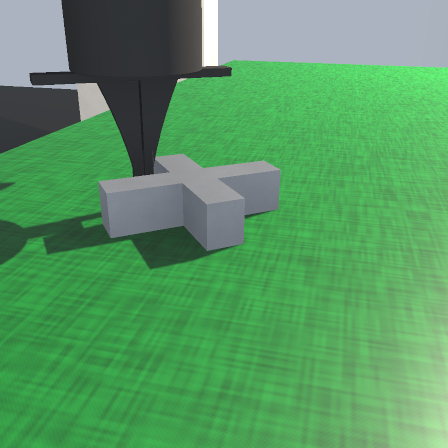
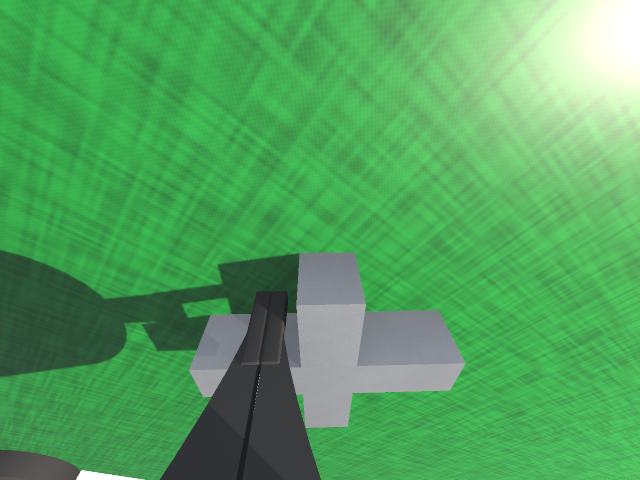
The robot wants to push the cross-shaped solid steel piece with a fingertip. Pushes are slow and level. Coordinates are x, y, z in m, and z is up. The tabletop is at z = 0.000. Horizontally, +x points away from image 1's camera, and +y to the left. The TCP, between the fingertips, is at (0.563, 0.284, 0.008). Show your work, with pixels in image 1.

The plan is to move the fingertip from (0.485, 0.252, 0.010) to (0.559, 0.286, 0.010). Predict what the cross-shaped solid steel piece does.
Center of mass: (193, 196)
Path: (181, 240) to (141, 194)
Looking along the push, its line passes 0.028 m left of the center of mass.
Pushing on the left turns it clockwise.
Answer: It slides, and turns clockwise by about 40° (seen from above).
